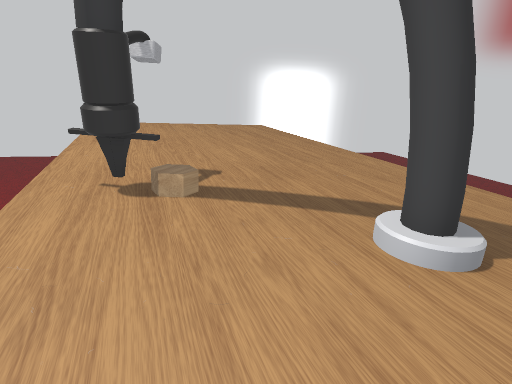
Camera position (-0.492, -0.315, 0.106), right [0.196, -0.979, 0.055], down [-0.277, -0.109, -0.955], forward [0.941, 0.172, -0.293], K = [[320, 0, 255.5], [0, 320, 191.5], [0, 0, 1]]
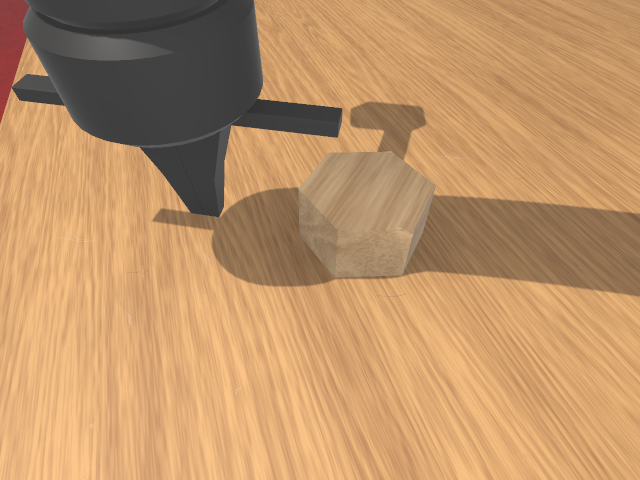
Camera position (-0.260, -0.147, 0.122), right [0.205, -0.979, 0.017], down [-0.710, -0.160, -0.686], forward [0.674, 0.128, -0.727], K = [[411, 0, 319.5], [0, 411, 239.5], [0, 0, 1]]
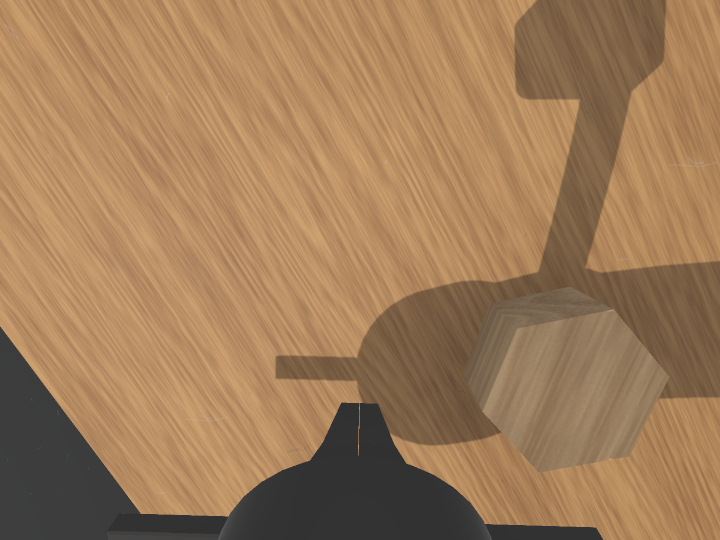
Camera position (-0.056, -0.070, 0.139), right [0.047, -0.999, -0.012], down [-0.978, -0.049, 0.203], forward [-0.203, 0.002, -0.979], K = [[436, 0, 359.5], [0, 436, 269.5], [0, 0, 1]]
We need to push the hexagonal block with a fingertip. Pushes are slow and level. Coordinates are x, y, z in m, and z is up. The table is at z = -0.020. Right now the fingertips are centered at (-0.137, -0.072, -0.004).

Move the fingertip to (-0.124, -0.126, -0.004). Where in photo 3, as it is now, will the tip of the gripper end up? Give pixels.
(514, 383)

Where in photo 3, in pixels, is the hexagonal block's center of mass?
(555, 374)

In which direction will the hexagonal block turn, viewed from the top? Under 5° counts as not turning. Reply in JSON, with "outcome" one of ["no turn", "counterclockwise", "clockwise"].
{"outcome": "no turn"}

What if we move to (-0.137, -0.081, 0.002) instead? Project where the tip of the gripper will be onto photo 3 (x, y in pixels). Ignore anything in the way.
(383, 419)

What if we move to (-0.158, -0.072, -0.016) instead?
(357, 442)

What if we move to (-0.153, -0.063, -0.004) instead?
(333, 448)

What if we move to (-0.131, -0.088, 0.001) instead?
(406, 404)
